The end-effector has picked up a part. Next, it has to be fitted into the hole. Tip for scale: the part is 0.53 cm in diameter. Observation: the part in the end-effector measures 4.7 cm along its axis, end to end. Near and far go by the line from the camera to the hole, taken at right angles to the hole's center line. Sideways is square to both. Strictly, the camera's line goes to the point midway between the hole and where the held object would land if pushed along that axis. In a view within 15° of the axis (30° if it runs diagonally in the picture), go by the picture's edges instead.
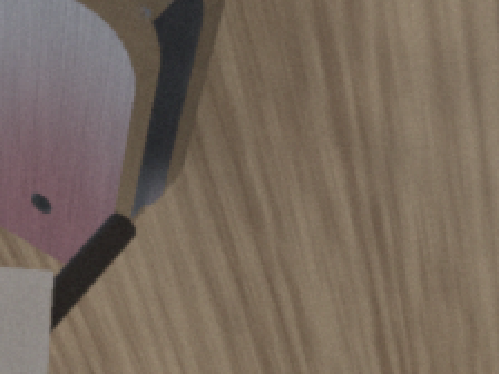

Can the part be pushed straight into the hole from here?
No. Move the part 13.5 mm left and 44.2 mm away from the camera. Then slide it straight in.
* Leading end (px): x=122, y=226
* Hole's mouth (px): x=41, y=203
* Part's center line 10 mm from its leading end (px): x=86, y=266
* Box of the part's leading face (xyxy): [108, 212, 136, 239]
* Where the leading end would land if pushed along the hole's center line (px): x=192, y=147
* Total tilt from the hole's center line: 0°
